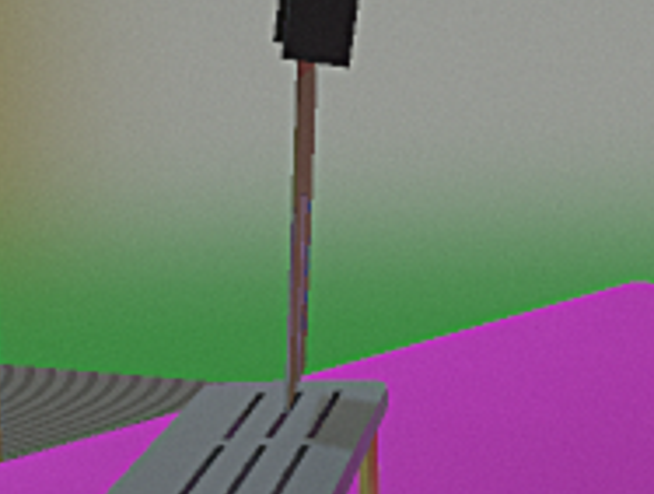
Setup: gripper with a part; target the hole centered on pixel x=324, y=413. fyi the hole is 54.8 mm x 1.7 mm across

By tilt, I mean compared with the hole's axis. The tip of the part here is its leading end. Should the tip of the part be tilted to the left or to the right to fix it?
The tip should be tilted to the right.
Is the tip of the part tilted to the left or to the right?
The tip is tilted to the left.
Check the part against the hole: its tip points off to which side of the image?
Left
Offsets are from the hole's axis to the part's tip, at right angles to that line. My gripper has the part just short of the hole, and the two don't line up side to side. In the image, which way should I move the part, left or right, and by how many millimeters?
Right, 6.3 mm
